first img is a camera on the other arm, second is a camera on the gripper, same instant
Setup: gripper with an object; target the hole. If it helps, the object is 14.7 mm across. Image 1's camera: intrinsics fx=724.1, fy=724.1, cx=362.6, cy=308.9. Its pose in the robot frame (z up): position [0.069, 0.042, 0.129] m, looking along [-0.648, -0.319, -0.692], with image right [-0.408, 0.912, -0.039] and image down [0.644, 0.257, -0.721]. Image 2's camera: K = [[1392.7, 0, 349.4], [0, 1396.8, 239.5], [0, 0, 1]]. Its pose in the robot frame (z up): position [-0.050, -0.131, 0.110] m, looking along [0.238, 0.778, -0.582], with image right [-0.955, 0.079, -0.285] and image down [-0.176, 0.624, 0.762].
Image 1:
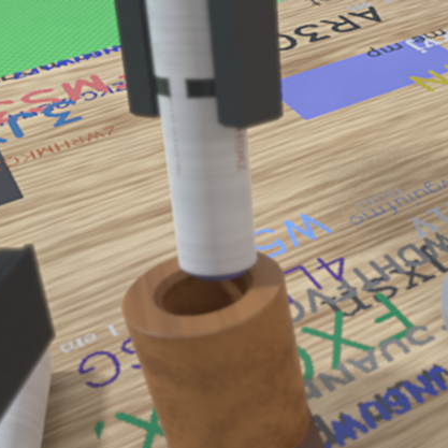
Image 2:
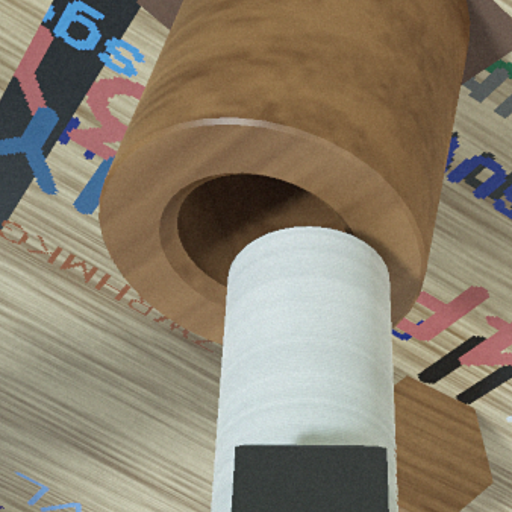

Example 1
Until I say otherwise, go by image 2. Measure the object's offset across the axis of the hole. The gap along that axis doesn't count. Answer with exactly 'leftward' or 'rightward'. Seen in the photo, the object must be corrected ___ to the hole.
leftward
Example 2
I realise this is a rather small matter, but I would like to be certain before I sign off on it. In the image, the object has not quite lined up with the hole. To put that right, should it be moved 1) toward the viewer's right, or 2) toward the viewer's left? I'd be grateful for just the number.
2
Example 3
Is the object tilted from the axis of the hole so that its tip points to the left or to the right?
left
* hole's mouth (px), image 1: (203, 287)
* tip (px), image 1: (219, 269)
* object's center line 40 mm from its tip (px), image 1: (197, 52)
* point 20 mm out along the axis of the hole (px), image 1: (178, 191)
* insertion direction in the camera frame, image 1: [0.09, 0.82, 0.57]
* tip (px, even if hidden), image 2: (309, 268)
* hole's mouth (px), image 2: (259, 250)
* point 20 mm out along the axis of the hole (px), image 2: (207, 421)
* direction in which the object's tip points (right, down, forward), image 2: [-0.01, -0.71, 0.70]
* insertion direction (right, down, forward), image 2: [0.17, -0.70, 0.69]
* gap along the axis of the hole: 1.1 mm
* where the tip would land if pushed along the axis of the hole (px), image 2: (311, 259)
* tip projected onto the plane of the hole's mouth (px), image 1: (220, 274)
